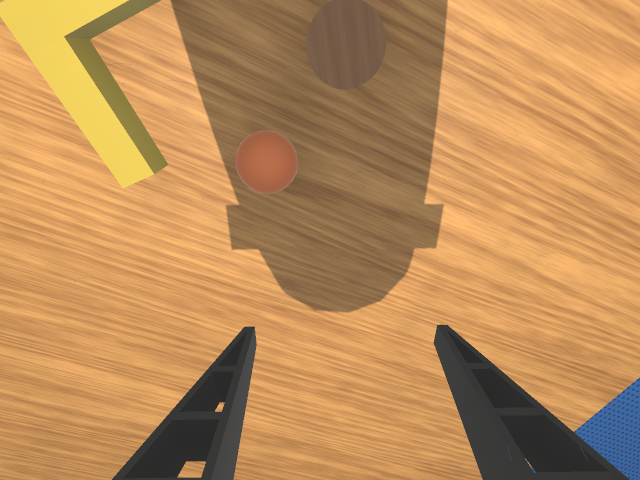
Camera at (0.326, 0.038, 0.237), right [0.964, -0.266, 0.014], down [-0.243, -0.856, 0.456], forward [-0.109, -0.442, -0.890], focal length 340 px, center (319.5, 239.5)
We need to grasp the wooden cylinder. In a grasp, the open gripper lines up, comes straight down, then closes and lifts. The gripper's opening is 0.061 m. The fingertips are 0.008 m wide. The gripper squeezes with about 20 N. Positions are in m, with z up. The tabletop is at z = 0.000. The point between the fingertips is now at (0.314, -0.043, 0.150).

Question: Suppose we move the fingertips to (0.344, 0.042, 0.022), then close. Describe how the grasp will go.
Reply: It's held firmly, and lifts cleanly.

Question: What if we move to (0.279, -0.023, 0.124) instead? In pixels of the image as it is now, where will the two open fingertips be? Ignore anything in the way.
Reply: (164, 271) and (320, 270)
